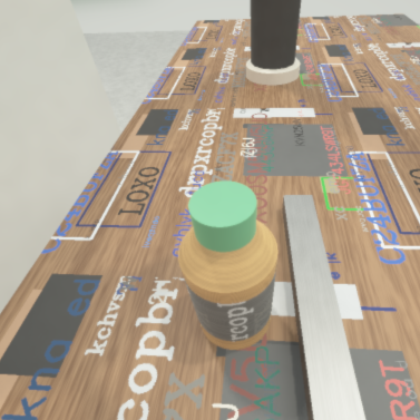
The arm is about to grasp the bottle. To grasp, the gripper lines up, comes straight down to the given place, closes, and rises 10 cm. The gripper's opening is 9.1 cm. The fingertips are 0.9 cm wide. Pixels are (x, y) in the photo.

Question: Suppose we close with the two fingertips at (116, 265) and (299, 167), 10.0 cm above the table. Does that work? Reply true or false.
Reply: true
